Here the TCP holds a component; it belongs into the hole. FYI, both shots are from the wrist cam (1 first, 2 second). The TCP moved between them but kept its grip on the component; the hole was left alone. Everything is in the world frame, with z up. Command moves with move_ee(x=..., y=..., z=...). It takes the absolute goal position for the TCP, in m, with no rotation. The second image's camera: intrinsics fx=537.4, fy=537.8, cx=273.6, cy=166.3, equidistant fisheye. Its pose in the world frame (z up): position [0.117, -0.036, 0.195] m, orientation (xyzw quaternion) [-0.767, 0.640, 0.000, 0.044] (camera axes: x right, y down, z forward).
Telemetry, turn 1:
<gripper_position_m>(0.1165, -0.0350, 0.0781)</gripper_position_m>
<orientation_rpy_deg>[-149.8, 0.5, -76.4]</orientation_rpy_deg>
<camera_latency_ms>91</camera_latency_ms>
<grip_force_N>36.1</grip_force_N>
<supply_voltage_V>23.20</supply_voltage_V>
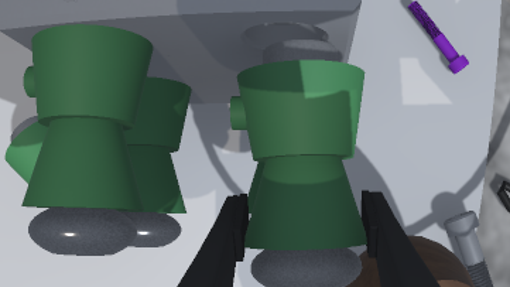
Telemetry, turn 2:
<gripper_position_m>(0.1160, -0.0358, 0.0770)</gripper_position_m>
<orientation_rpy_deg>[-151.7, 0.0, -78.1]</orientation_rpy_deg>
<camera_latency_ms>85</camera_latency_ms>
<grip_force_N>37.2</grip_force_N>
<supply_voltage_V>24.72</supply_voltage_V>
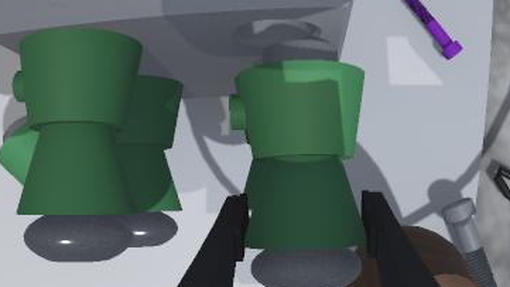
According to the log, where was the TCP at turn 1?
(0.1165, -0.0350, 0.0781)
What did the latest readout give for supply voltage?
24.72 V
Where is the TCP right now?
(0.1160, -0.0358, 0.0770)
